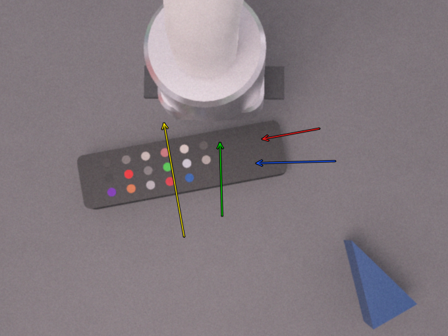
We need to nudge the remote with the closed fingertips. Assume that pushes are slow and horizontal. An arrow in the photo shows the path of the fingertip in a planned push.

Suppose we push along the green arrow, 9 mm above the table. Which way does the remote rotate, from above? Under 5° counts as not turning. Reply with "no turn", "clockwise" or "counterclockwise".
counterclockwise

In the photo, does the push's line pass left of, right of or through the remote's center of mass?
Right of it

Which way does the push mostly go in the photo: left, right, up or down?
up

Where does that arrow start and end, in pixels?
From (222, 215) to (220, 143)
